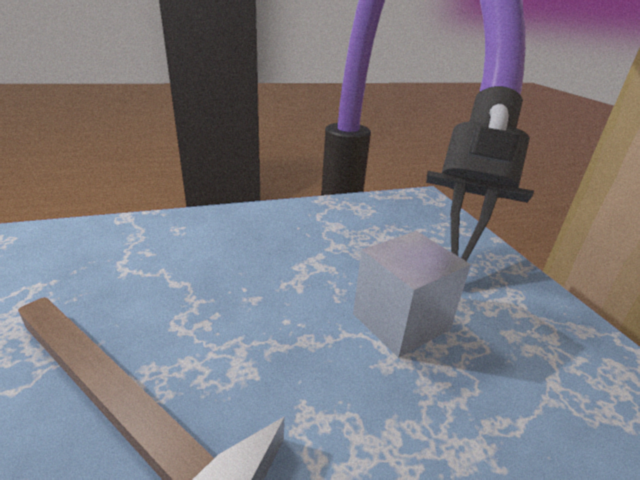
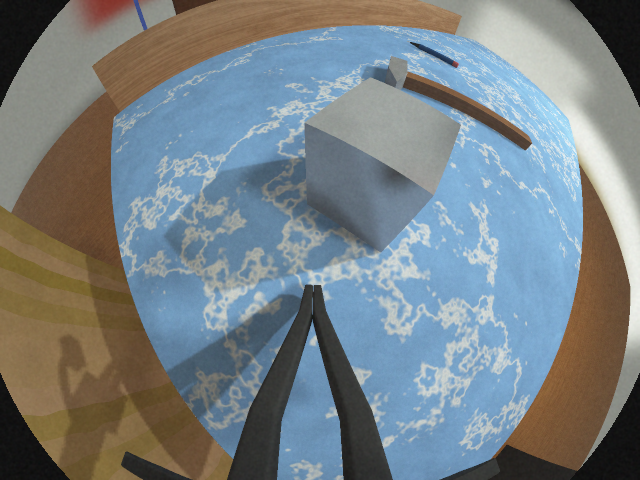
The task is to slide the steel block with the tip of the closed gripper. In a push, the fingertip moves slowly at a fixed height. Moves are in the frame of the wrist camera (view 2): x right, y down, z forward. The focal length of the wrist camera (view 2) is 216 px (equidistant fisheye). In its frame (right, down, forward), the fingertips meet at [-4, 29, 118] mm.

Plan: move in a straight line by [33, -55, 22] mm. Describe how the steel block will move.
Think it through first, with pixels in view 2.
The push goes from [313, 291] to [363, 199].
In view 2, it goes mostly up.
The center of mass is at [379, 164]. Projected to the push's height, it's at [369, 189].
The push's line passes through the center of mass.
Pushing up, through the center of mass, slides it with almost no turn.
Answer: It slides along with almost no turn.
